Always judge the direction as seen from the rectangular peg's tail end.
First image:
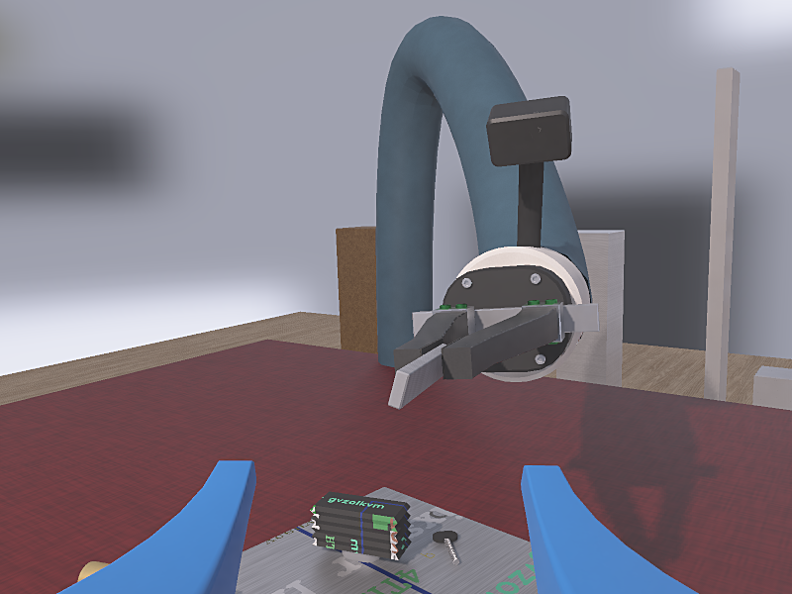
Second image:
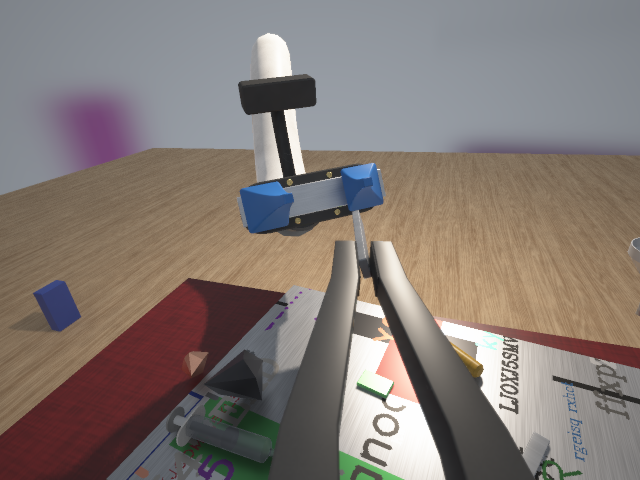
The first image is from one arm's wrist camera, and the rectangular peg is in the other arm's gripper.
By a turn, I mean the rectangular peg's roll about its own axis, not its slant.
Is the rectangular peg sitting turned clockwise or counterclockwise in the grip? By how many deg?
Counterclockwise, 19°
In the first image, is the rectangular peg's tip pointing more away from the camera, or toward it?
Toward
